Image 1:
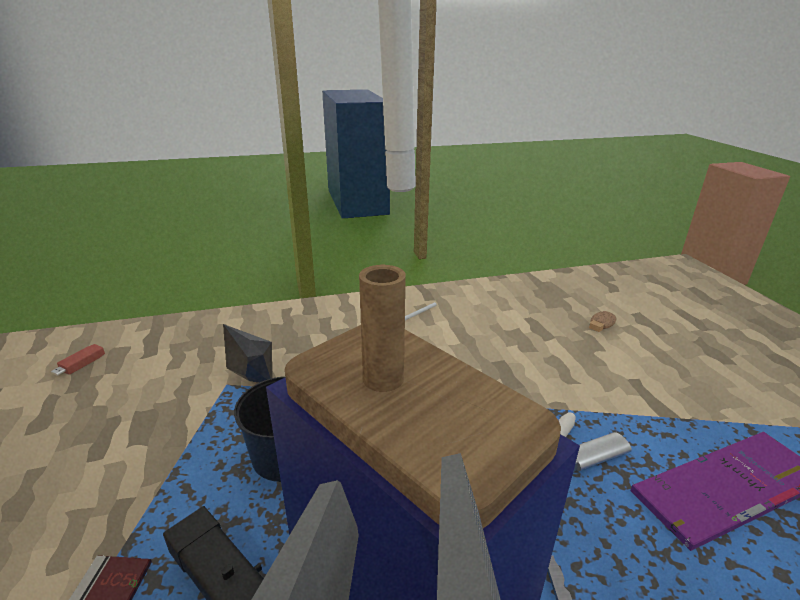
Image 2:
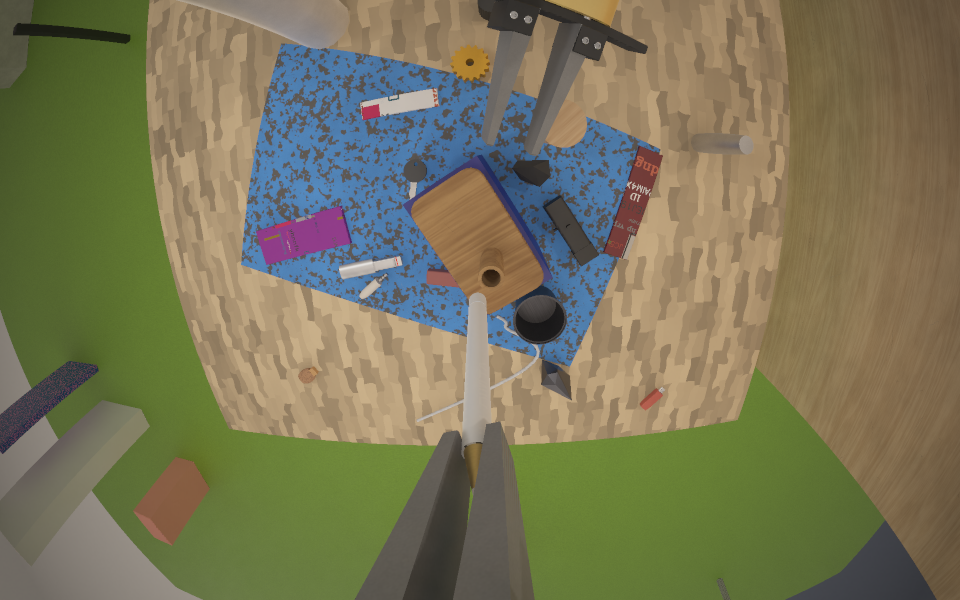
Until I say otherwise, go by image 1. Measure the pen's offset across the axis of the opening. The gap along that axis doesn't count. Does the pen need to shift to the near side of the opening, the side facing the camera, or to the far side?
near
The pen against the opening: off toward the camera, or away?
away
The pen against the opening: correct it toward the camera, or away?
toward the camera
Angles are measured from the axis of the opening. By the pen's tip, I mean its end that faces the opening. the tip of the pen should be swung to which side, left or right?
left
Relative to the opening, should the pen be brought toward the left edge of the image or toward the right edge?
It should be brought toward the left edge.
